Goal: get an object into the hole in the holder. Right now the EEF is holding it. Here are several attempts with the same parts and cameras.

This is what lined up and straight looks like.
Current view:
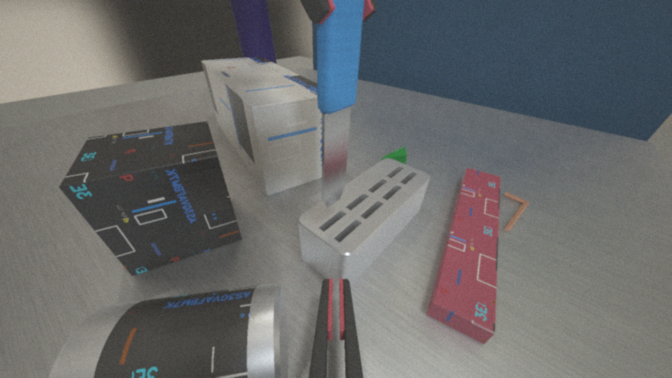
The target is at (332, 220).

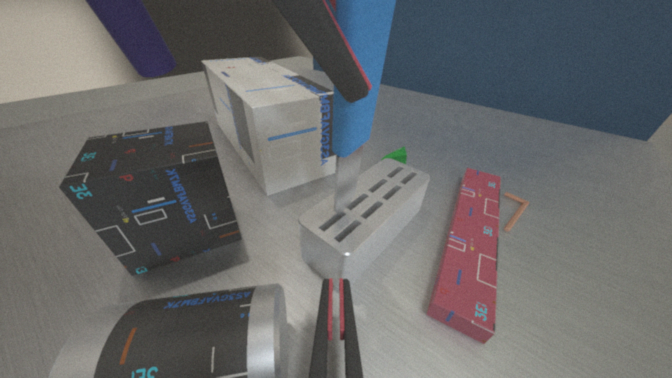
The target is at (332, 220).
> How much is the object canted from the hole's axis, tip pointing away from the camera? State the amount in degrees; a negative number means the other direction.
17
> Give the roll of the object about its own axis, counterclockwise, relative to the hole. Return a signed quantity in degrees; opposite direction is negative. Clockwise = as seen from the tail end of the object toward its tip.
-1
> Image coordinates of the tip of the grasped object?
(343, 208)
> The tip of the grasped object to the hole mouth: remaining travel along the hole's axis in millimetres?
2.8 mm

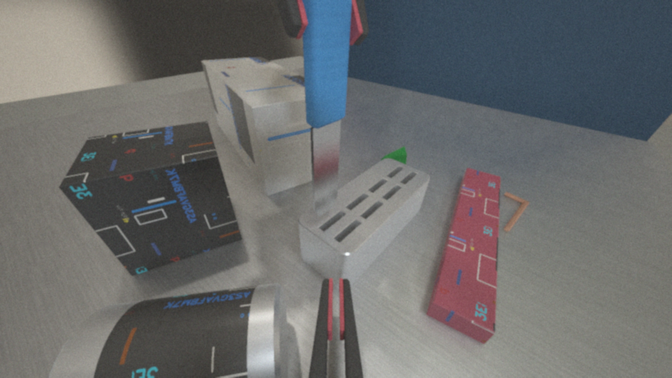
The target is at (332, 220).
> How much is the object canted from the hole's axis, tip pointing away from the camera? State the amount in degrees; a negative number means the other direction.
0
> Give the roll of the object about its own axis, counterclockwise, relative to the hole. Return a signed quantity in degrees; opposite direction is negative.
-2
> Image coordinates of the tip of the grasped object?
(325, 211)
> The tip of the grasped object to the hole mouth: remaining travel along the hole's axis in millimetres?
8.5 mm

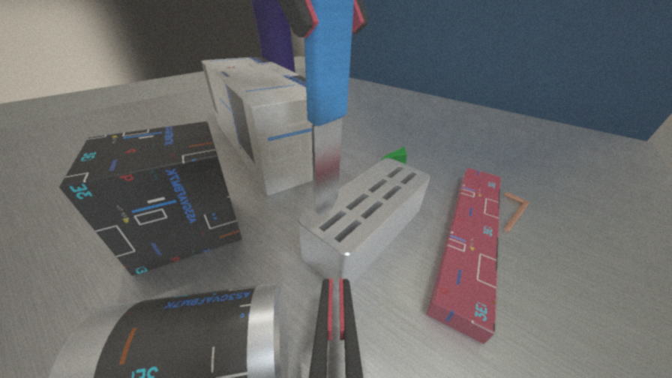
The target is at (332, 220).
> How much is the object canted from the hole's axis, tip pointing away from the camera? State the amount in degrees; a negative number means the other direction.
0
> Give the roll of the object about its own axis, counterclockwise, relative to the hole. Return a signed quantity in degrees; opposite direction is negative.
-1
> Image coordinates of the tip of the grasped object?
(326, 212)
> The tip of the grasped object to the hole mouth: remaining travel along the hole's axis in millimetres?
10.4 mm

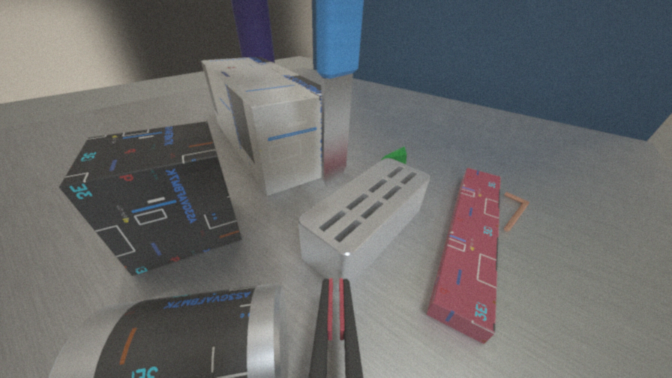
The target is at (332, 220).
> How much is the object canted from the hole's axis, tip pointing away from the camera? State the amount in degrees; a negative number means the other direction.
0
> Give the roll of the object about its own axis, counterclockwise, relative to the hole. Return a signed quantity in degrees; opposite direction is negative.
0
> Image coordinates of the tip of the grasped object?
(333, 183)
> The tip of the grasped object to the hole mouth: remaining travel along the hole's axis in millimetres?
28.8 mm

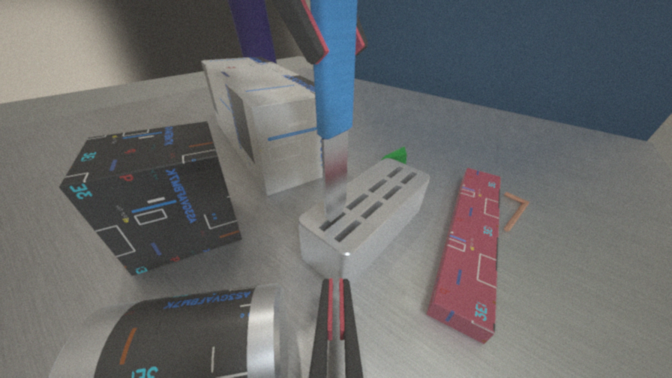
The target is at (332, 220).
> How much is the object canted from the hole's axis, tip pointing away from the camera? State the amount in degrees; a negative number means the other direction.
-1
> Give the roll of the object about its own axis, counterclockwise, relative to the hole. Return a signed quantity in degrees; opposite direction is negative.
0
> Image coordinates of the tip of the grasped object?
(335, 217)
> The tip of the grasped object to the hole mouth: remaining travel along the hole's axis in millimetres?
1.5 mm

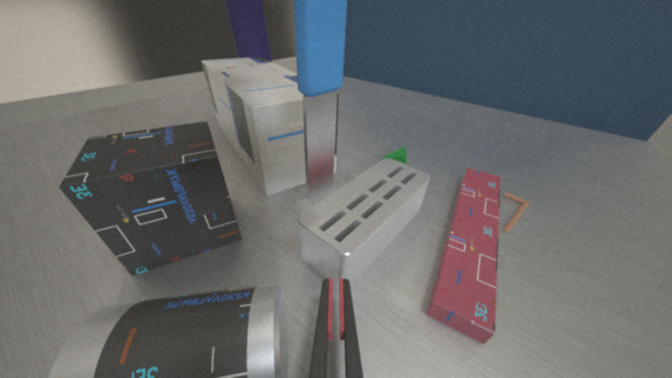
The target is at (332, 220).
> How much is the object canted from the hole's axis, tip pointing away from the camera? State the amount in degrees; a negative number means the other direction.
-1
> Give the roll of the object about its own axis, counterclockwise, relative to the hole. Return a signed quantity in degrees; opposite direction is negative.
0
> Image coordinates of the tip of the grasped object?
(320, 200)
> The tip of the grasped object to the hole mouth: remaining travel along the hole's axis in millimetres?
23.9 mm

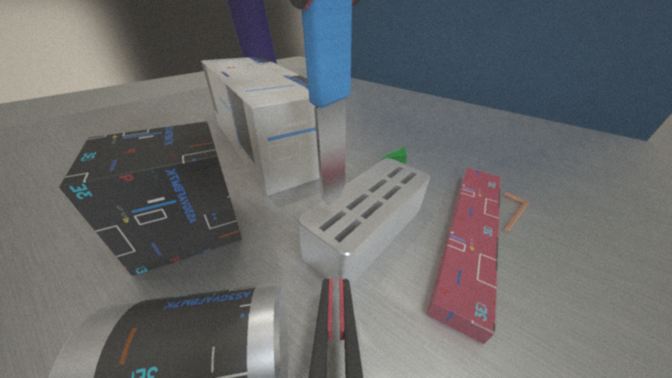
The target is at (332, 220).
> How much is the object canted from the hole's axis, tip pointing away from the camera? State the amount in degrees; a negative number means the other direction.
1
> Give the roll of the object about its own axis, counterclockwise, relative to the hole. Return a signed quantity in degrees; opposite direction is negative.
0
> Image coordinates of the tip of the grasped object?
(334, 200)
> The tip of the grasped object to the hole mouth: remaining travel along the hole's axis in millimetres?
19.0 mm
